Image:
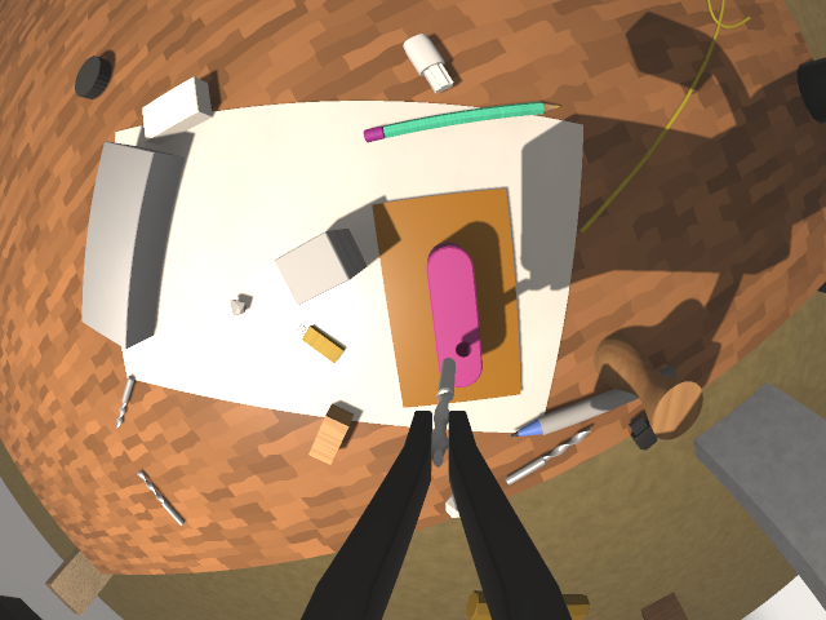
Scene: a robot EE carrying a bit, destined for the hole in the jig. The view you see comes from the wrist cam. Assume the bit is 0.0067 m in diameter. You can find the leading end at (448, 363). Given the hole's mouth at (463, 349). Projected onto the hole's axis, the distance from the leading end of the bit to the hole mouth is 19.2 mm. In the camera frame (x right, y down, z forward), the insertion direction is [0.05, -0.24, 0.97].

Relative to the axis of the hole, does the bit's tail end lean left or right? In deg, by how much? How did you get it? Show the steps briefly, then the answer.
Leading end at (448, 363)
50 mm back along its center line: (443, 416)
If it were straight, that would be at (454, 416)
The difference has a component of 10.9 px left
At about 2.8 px/mm, that's 10.9 / 2.8 = 3.9 mm
Its tail end leans asin(3.9 / 50) = 4° that way, so its leading end points right
Answer: left, 4°
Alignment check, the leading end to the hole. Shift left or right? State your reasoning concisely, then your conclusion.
Leading end at (448, 363), hole at (463, 349)
Gap along the axis ≈ 19.2 mm
Pushed straight in, it lands at (447, 350)
Its miss has a component of 16.3 px left
Scale that way ≈ 1.88 px/mm
Offset = 16.3 / 1.88 = 8.7 mm
Answer: right
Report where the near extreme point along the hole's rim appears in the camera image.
(462, 342)
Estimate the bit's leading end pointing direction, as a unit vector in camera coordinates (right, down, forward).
[0.13, -0.24, 0.96]
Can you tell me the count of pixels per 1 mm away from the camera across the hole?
1.8
